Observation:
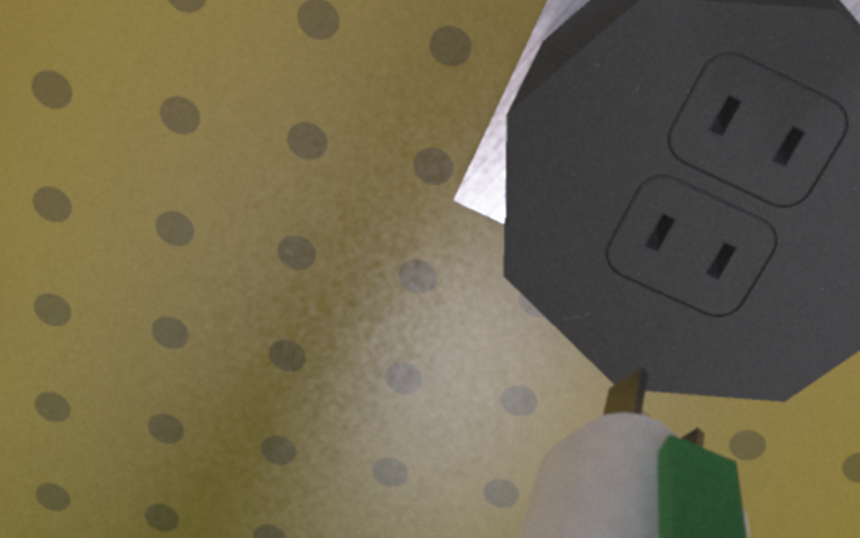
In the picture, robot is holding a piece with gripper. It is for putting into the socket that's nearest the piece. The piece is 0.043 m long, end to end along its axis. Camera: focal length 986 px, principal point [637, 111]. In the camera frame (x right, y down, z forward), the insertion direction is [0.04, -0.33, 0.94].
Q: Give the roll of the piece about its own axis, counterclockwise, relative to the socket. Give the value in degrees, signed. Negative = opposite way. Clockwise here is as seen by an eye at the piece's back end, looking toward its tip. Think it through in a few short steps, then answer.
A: Across its tip, its midline runs from [625, 376] to [688, 442]
Matched to the socket, that would run from [613, 388] to [700, 430]
So it's rolled about 23° clockwise
Answer: -23
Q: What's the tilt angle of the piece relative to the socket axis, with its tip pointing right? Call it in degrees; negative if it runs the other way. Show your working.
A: Tip at [657, 409]
20 mm back along its center line: [642, 507]
If it were straight, that would be at [653, 507]
The difference has a component of 10.9 px left
At about 7.89 px/mm, that's 10.9 / 7.89 = 1.4 mm
Its back end leans asin(1.4 / 20) = 4° that way, so its tip points right
Answer: 4
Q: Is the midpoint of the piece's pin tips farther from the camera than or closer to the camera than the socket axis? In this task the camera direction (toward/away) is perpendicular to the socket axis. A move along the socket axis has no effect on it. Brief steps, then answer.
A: Tip at [657, 409], socket at [691, 247]
Gap along the axis ≈ 42.7 mm
Pushed straight in, it lands at [662, 267]
Its miss has a component of 20.2 px farther from the camera
Scale that way ≈ 4.81 px/mm
Offset = 20.2 / 4.81 = 4.2 mm
Answer: farther
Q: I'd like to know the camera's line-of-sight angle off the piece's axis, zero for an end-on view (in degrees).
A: 37
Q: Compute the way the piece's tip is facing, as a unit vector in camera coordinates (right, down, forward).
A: [0.11, -0.34, 0.93]
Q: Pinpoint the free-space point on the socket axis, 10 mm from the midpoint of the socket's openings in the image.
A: [691, 274]
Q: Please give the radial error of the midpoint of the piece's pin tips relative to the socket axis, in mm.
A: 6.7
